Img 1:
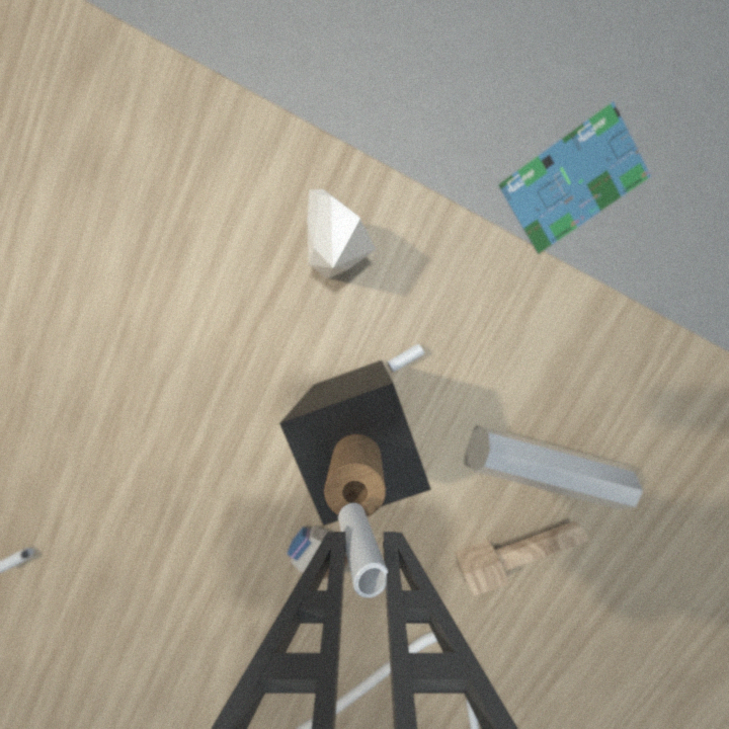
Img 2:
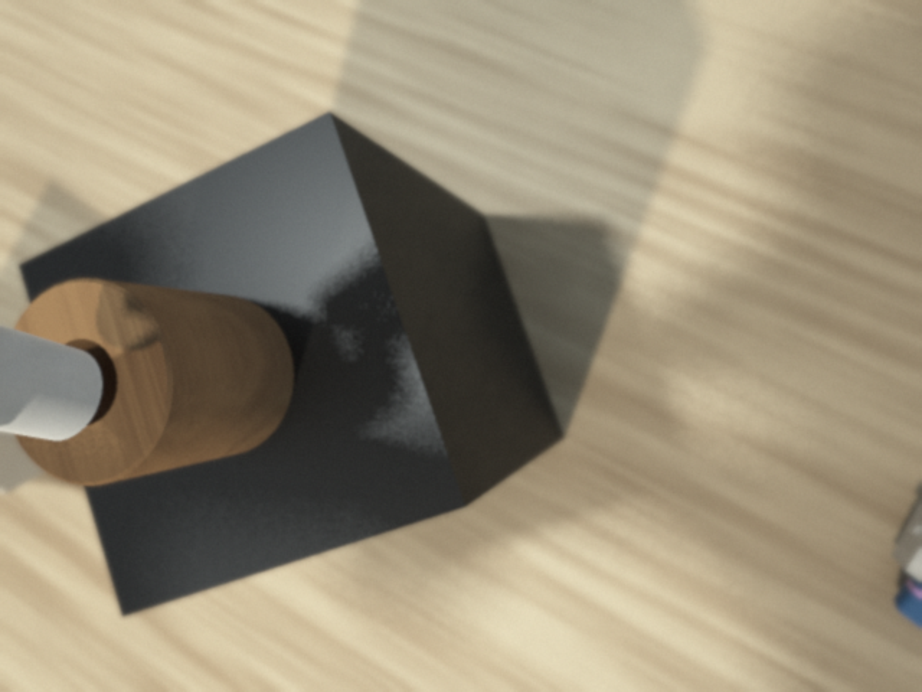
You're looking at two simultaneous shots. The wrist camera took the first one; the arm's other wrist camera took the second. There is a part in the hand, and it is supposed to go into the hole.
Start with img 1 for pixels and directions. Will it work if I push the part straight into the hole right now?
Not yet. Swing the part's rear end 13 deg to the left and 4 deg further from the camera, pivoting on its tip. Shift the part 1 mm to the right and 4 mm nearer to the camera. Then guide it straight in.

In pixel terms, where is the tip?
(351, 515)

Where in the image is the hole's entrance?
(354, 492)

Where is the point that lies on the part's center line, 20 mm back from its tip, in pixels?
(366, 564)

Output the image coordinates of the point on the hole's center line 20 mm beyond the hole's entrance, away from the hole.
(352, 536)

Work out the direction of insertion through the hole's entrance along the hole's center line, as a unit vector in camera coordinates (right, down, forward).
[0.00, -0.14, 0.99]

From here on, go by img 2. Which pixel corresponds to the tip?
(64, 394)

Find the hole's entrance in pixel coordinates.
(81, 382)

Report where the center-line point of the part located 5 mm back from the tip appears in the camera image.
(20, 383)

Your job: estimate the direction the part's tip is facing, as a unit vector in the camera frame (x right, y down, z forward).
[0.33, 0.24, 0.91]

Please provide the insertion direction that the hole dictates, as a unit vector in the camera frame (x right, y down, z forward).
[0.28, 0.00, 0.96]

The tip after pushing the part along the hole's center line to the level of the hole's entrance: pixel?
(113, 390)

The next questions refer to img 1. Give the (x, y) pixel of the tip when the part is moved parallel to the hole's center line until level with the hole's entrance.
(352, 502)
